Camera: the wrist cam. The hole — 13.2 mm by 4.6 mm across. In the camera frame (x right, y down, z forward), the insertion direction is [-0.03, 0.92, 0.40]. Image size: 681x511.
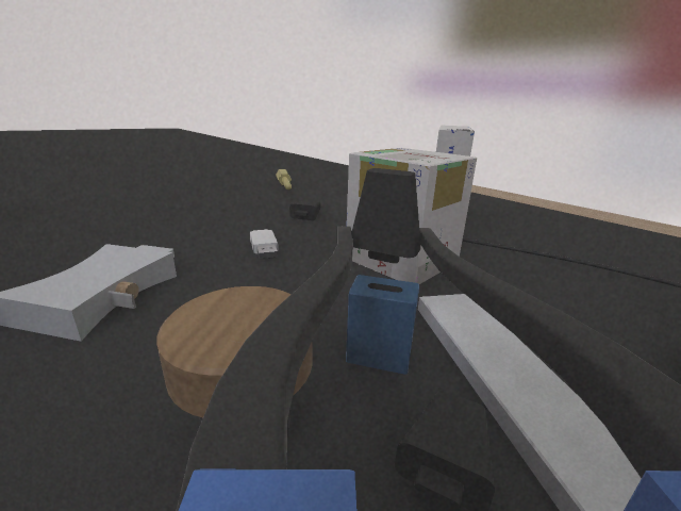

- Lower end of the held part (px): [383, 259]
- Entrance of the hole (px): [385, 287]
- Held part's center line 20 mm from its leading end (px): [388, 205]
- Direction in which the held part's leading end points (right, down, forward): [-0.03, 0.92, 0.40]
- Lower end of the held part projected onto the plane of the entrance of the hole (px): [380, 287]
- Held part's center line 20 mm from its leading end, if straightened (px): [388, 205]

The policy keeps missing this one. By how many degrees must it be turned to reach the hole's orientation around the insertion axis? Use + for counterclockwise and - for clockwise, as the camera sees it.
10.1°

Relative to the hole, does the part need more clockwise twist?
No.

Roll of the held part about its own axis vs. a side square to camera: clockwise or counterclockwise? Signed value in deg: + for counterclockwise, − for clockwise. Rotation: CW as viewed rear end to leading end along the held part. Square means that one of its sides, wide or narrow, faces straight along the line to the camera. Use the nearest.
-16.4

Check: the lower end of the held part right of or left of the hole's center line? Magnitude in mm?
2 mm left

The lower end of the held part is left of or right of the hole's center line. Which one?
Left

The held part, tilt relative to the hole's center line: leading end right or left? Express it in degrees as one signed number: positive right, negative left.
0.0

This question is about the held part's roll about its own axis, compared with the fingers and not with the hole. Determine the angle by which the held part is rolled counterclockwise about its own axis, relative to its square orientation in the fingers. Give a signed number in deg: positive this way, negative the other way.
-25.8
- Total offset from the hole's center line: 2 mm
